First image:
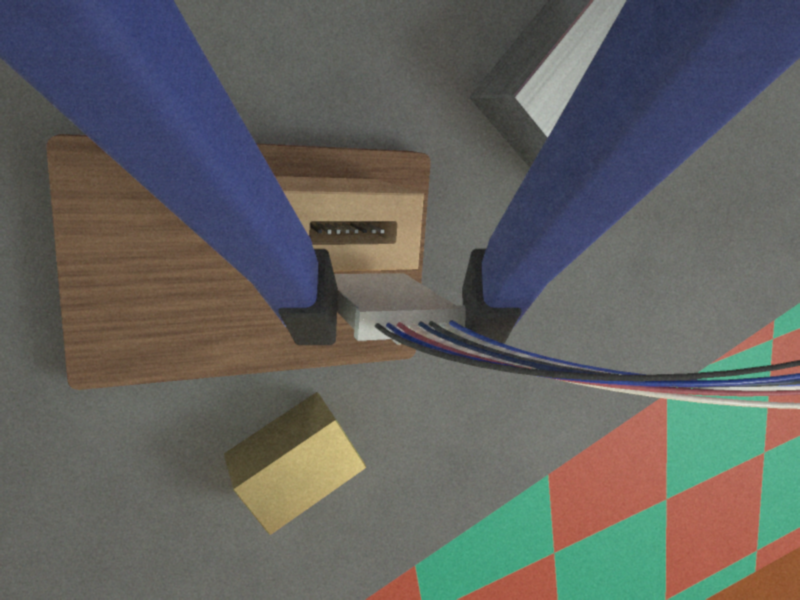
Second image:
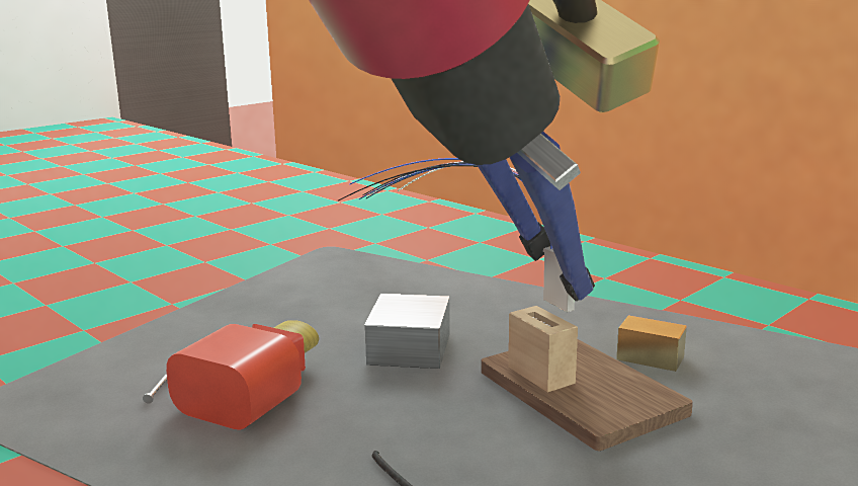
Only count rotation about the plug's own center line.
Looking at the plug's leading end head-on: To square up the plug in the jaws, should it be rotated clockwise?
Yes
